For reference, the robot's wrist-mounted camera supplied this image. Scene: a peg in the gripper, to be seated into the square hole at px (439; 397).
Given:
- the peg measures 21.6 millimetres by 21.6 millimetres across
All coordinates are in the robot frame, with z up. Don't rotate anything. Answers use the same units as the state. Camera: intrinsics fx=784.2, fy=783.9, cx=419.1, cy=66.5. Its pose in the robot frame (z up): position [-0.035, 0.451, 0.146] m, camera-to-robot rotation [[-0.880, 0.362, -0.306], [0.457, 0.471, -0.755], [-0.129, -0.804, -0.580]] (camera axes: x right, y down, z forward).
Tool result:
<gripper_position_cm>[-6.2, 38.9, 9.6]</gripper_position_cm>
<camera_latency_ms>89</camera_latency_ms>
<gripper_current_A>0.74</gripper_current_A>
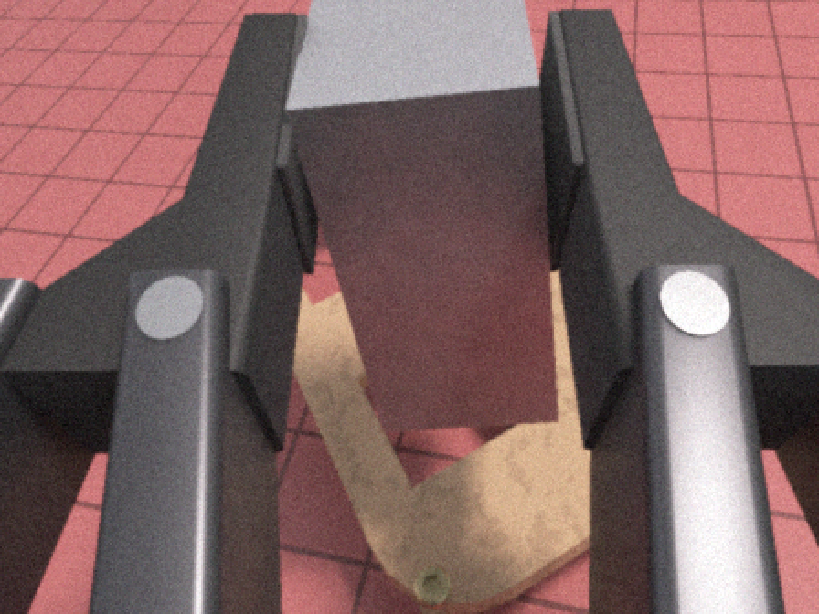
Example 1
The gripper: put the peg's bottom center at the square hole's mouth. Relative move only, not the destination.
[0.0, -1.5, -3.3]

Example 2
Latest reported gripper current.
0.74 A
